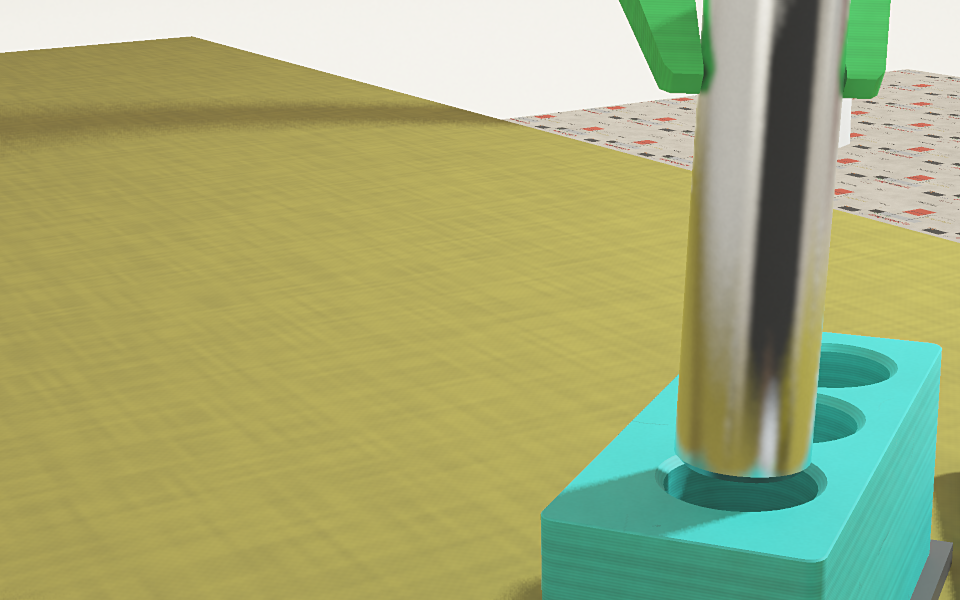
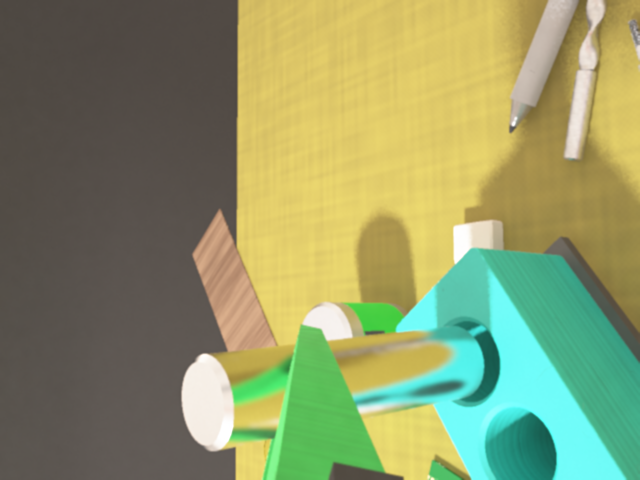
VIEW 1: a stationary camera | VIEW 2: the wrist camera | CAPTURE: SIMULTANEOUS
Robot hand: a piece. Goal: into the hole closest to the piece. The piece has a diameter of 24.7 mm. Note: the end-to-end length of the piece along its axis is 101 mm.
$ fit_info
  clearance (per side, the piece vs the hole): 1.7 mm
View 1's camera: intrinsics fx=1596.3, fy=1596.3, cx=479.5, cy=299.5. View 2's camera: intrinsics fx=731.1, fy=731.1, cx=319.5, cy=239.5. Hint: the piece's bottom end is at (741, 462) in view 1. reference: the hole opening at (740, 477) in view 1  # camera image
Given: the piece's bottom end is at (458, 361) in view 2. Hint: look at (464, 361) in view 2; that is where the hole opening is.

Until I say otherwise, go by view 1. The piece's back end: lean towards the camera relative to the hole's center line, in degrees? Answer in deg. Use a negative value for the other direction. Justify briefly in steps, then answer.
Tip at (741, 462)
50 mm back along its center line: (762, 192)
If it were straight, that would be at (747, 194)
The difference has a component of 3.5 px further from the camera
At about 1.25 px/mm, that's 3.5 / 1.25 = 2.8 mm
Its back end leans asin(2.8 / 50) = 3° that way, so its tip points nearer to the camera
Final answer: -3
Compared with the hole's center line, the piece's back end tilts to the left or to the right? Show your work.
Tip at (741, 462)
50 mm back along its center line: (762, 192)
If it were straight, that would be at (747, 194)
The difference has a component of 14.0 px to the right
At about 5.82 px/mm, that's 14.0 / 5.82 = 2.4 mm
Its back end leans asin(2.4 / 50) = 3° that way, so its tip points to the left
Final answer: right
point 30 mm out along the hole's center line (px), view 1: (744, 320)
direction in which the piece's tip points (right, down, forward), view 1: [-0.03, 0.97, 0.23]
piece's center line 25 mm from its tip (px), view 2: (407, 369)
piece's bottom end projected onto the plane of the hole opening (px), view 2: (463, 361)
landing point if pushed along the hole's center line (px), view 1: (741, 478)
